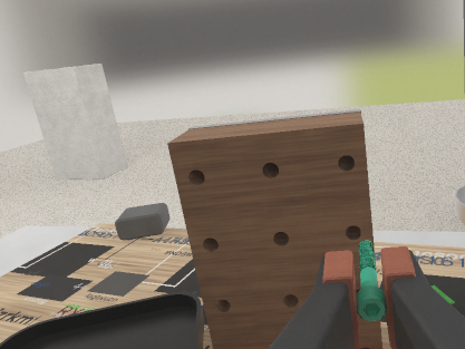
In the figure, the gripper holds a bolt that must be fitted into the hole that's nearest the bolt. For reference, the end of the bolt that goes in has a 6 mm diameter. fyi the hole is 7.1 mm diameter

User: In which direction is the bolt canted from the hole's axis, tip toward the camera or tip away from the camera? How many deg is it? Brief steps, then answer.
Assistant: Tip at (366, 246)
30 mm back along its center line: (370, 291)
If it were straight, that would be at (371, 290)
The difference has a component of 0.0 px away from the camera
At about 2.64 px/mm, that's 0.0 / 2.64 = 0.0 mm
Its rear end leans asin(0.0 / 30) = 0° that way
Answer: 0°

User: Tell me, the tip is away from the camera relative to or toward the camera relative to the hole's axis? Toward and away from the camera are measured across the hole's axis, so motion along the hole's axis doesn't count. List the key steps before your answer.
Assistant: Tip at (366, 246), hole at (353, 232)
Gap along the axis ≈ 19.5 mm
Pushed straight in, it lands at (363, 225)
Its miss has a component of 6.8 px toward the camera
Scale that way ≈ 2.05 px/mm
Offset = 6.8 / 2.05 = 3.3 mm
Answer: toward
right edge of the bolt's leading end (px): (373, 246)
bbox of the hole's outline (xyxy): [345, 225, 361, 240]
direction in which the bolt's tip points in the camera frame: [0.05, -0.29, 0.96]
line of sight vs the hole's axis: 27°
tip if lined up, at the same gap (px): (355, 255)
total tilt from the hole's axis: 1°
